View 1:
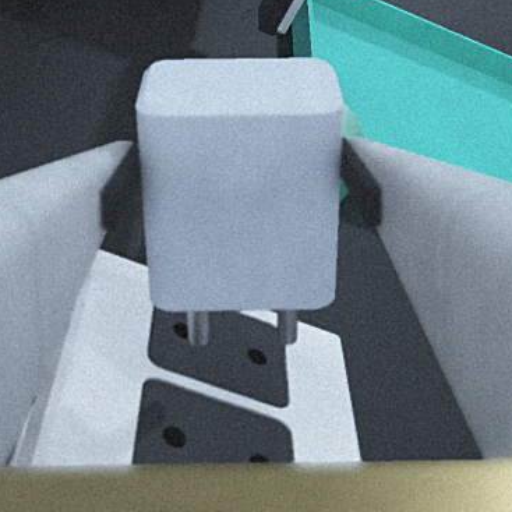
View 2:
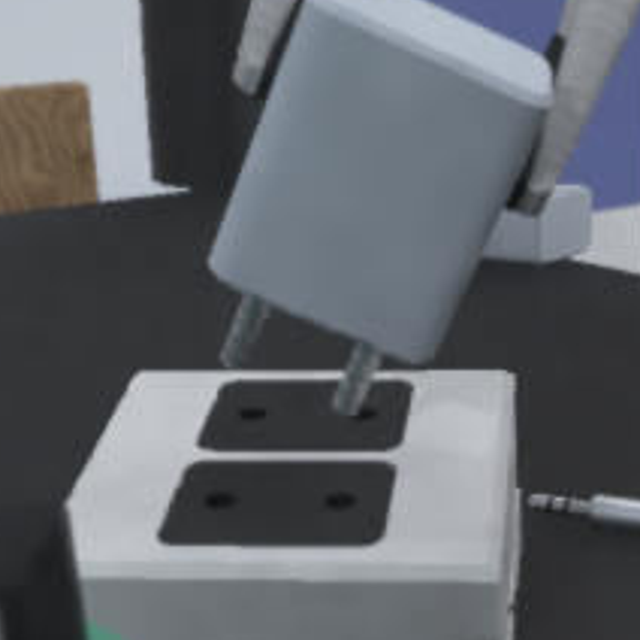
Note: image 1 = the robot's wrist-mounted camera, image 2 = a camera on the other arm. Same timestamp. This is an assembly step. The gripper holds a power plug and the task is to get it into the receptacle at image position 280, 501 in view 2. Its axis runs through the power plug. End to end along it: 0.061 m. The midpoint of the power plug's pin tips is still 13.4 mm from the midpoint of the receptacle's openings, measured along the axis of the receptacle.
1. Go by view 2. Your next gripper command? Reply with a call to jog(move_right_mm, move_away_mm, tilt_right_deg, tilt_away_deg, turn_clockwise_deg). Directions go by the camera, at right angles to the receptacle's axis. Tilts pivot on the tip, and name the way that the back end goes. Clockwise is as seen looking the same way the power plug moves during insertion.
jog(-2.9, -12.7, -25, 5, 0)

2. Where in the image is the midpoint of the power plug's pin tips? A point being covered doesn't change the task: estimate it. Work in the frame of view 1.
[242, 340]

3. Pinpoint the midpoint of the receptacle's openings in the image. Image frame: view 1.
[220, 343]

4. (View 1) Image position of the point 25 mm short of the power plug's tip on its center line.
[241, 243]

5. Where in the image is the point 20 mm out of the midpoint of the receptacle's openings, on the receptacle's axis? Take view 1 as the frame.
[256, 280]

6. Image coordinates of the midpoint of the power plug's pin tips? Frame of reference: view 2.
[288, 387]

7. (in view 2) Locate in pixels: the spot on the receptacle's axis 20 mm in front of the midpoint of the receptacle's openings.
[269, 384]

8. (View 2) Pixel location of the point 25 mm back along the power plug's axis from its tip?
[345, 250]

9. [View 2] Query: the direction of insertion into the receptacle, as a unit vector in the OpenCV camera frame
[0.03, 0.85, 0.53]

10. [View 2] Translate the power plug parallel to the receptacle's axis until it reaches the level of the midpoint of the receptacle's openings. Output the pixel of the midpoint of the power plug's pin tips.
[295, 462]

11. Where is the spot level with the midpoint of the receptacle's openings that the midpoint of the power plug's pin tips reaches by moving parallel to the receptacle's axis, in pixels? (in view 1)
[217, 384]

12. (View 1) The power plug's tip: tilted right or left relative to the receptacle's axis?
Right

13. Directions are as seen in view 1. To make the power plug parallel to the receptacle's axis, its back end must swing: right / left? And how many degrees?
24° right
